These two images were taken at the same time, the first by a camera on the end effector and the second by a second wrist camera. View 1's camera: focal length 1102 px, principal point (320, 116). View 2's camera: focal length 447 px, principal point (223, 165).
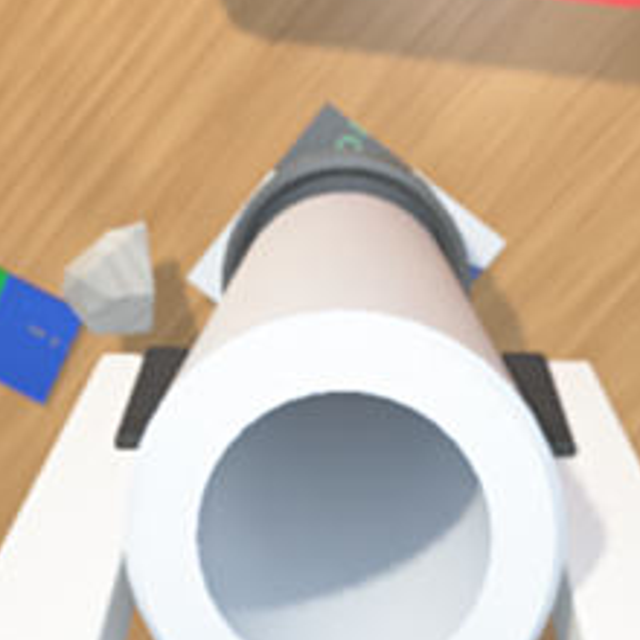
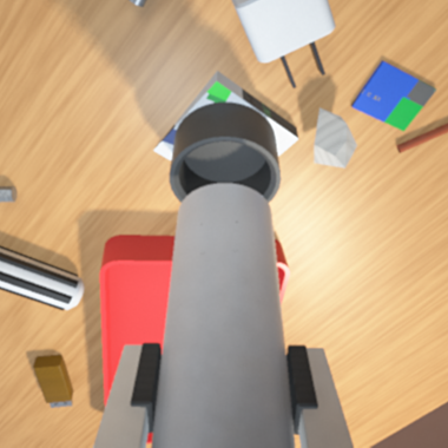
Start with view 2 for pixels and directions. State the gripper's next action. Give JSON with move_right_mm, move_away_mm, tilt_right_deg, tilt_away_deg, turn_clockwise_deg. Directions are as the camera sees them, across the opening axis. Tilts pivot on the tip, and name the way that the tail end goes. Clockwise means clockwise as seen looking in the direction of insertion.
{"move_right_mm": -0.1, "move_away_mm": -0.5, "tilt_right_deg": 0, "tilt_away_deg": 0, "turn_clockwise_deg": 0}
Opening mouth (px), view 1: (345, 281)
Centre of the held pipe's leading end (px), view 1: (344, 300)
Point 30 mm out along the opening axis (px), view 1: (345, 315)
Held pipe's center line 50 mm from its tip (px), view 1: (344, 379)
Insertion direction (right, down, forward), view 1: [0.03, -0.03, 1.00]
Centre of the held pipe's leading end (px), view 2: (224, 217)
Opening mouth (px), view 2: (225, 181)
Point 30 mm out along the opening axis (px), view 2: (224, 236)
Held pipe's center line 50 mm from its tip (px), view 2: (224, 339)
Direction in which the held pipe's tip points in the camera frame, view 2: [0.01, -0.66, 0.75]
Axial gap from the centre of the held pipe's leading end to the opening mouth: 20.0 mm
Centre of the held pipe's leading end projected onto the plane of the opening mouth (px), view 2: (225, 181)
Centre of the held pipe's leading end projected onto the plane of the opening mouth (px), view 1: (345, 278)
